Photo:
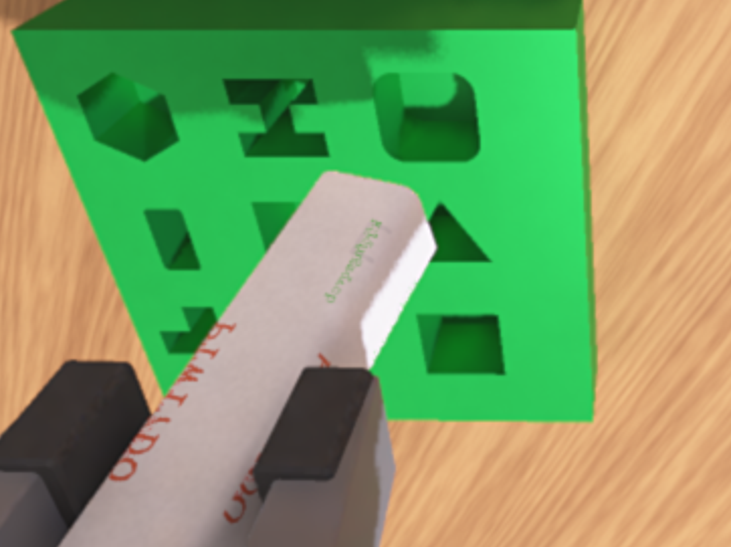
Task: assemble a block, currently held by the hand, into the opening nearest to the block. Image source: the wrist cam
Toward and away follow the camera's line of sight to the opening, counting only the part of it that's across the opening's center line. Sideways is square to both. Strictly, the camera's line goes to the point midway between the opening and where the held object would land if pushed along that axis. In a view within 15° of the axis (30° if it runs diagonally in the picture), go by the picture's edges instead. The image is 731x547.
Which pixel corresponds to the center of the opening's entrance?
(427, 118)
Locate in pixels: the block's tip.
(380, 211)
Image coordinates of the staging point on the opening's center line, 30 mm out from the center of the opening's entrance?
(382, 211)
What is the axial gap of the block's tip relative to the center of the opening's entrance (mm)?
35.3 mm
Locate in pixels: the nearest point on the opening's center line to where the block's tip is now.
(373, 231)
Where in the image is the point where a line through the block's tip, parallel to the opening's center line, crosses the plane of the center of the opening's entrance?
(434, 102)
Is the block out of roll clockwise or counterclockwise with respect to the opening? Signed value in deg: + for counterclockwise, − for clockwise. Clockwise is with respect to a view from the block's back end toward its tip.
-1
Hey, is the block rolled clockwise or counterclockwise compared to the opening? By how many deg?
Clockwise, 1 degree
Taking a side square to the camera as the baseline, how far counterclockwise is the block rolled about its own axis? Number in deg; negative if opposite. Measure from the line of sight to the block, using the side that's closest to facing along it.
32
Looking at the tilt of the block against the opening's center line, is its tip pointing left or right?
Right
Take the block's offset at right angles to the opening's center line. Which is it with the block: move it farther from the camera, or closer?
Move it farther from the camera, 3.9 mm.
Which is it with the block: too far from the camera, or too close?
Too close to the camera, 3.9 mm.
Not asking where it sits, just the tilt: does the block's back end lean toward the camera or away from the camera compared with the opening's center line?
Away
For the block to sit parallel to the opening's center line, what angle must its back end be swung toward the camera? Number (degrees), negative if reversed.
21
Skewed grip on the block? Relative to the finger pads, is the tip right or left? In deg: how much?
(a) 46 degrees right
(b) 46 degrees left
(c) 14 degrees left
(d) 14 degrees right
d
